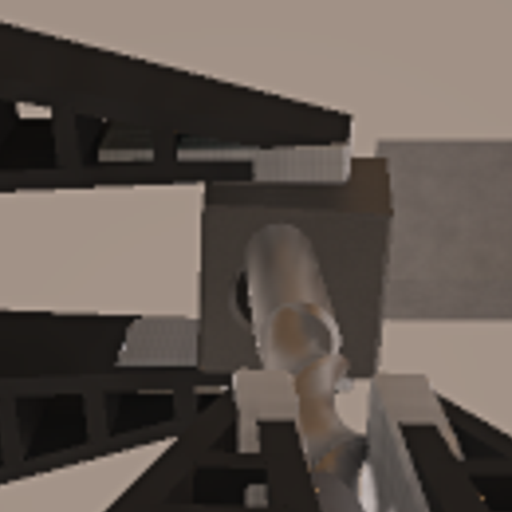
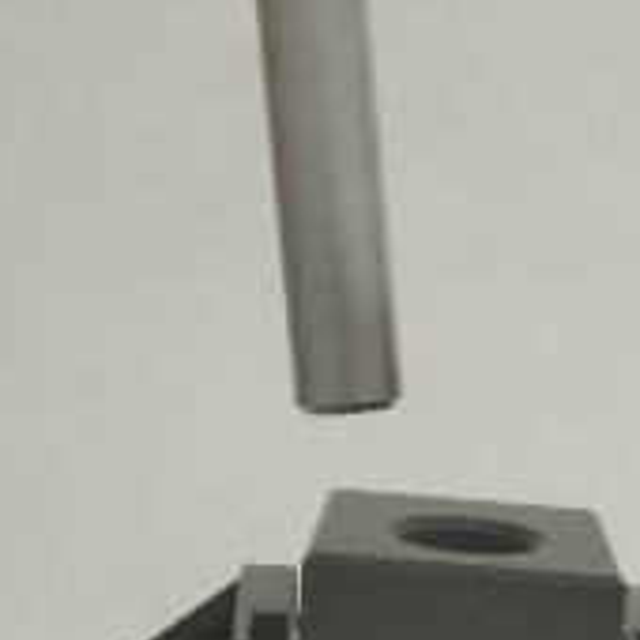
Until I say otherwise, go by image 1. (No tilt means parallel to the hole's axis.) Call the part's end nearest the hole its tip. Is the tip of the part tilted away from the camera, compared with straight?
Yes

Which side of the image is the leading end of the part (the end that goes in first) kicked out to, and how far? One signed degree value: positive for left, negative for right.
4°

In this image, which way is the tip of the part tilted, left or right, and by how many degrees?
Left, 4 degrees

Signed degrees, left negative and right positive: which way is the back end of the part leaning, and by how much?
+4°

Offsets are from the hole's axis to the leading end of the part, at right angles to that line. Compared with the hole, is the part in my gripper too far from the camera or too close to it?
It's too close to the camera.

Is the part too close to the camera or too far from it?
Too close

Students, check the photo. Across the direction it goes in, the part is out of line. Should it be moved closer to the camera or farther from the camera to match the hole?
Farther
